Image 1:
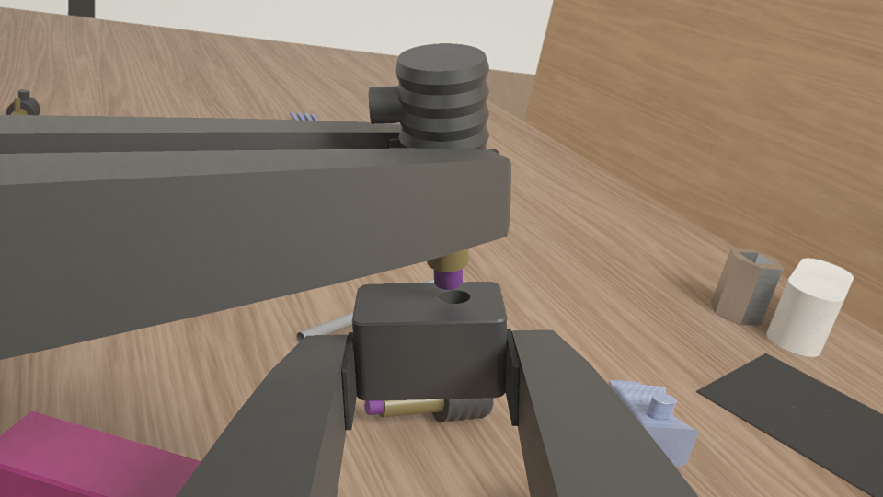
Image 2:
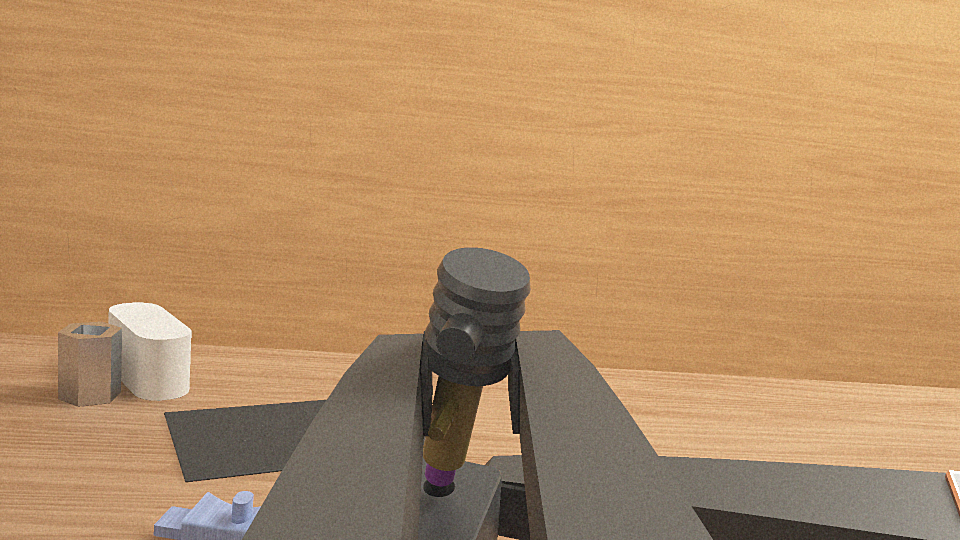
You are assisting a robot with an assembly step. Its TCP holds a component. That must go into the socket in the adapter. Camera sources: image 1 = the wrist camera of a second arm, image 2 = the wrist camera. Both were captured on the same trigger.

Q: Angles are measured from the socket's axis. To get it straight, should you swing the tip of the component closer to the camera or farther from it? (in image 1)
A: closer

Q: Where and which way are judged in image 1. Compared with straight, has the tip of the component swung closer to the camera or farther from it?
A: farther

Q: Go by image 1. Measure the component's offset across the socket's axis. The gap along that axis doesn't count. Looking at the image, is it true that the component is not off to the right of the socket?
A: Yes
